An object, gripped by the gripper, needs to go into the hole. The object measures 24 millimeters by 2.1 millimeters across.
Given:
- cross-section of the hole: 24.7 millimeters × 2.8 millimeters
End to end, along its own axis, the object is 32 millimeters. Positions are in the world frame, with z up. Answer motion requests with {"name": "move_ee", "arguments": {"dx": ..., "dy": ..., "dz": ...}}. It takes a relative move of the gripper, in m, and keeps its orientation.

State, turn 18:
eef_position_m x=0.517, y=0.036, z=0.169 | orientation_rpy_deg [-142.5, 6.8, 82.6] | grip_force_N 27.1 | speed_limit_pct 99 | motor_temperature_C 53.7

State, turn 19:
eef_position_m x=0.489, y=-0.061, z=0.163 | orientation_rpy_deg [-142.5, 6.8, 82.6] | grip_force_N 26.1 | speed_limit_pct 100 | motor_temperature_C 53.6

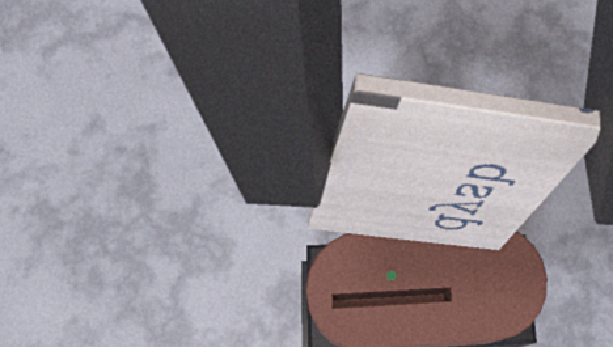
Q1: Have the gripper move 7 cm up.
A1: {"name": "move_ee", "arguments": {"dx": 0.000, "dy": 0.000, "dz": 0.070}}
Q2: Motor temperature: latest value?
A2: 53.6 C
